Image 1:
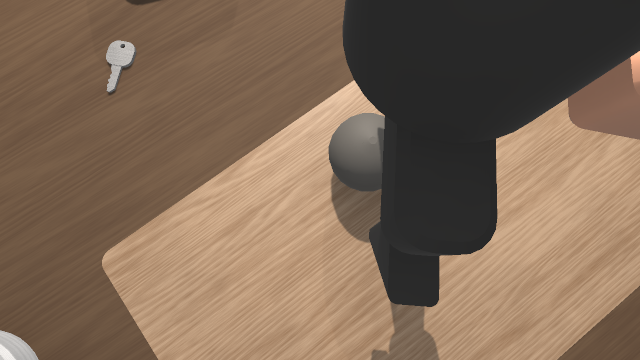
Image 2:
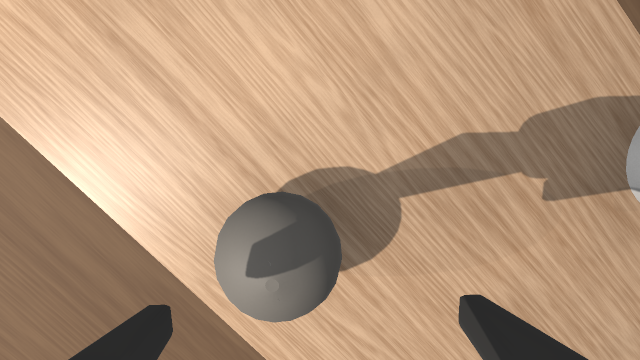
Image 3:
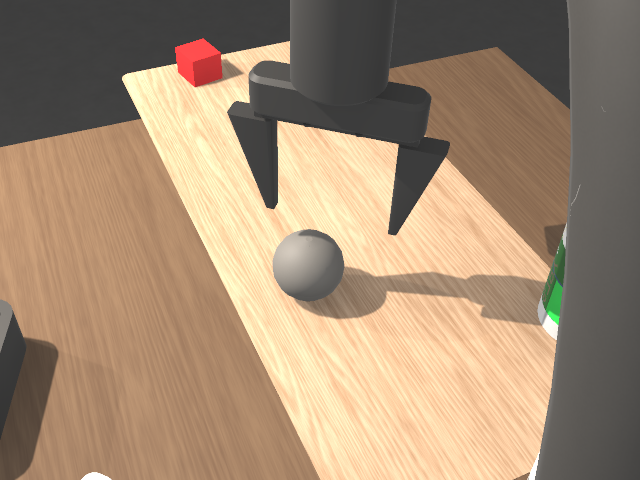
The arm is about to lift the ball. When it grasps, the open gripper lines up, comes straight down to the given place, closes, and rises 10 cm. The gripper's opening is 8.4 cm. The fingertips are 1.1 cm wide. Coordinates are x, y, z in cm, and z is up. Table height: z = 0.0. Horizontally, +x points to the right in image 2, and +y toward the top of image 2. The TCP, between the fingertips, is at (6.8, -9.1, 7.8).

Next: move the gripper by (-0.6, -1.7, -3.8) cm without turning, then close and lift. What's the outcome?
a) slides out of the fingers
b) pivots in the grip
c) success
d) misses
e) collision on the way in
a

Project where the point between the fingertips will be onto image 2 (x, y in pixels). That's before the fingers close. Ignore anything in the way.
(299, 298)
